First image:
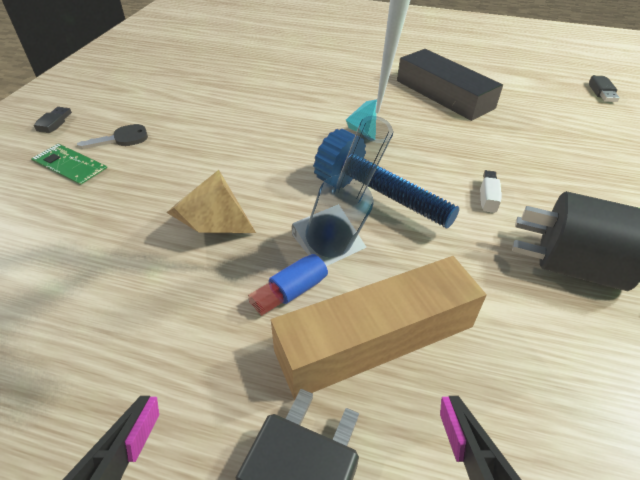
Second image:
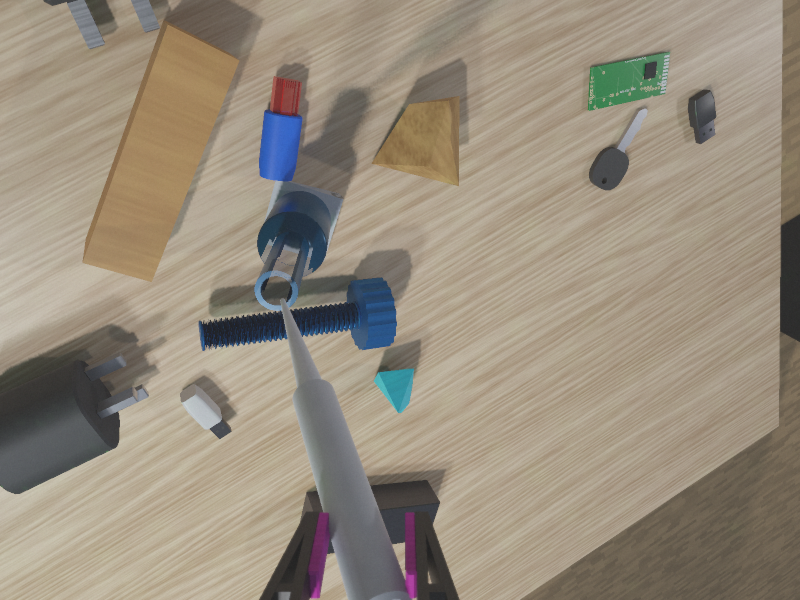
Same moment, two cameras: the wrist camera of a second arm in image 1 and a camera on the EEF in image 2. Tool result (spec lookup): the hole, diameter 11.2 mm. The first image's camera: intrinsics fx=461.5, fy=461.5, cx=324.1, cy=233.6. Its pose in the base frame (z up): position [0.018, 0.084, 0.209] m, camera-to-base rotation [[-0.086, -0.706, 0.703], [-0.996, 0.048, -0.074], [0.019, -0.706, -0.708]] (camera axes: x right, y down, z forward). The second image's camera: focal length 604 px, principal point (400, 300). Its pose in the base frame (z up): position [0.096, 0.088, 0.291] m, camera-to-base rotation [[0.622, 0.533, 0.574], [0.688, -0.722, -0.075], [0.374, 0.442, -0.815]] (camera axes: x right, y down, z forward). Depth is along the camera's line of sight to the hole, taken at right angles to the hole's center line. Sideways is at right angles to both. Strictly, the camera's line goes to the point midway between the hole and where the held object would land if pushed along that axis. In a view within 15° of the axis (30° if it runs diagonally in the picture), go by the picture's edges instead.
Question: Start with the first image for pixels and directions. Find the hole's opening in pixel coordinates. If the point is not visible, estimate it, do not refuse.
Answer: (376, 129)
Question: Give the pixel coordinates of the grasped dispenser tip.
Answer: (377, 112)
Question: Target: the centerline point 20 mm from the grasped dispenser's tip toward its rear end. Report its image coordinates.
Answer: (386, 66)
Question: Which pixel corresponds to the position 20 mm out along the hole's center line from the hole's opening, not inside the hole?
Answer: (391, 95)
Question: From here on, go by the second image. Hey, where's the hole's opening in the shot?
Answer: (276, 290)
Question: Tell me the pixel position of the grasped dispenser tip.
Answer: (282, 300)
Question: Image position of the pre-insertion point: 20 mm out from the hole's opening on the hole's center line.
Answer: (268, 313)
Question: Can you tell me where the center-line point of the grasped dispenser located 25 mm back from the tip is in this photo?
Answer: (295, 341)
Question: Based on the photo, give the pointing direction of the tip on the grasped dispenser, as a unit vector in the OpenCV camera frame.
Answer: [-0.32, -0.51, 0.80]
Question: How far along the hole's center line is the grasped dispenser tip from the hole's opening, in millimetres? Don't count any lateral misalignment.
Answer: 8 mm
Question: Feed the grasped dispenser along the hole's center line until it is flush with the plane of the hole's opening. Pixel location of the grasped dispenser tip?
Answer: (284, 292)
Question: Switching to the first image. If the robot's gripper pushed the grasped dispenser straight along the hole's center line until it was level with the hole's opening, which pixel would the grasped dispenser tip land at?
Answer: (372, 124)
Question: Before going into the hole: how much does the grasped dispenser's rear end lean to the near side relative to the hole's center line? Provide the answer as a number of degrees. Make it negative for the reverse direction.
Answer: -15
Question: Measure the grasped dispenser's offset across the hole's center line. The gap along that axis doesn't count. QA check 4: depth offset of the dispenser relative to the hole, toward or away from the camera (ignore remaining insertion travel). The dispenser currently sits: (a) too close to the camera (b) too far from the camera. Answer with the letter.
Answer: b
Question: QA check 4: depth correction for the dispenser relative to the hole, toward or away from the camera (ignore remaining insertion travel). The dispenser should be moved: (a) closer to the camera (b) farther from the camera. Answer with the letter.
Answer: a
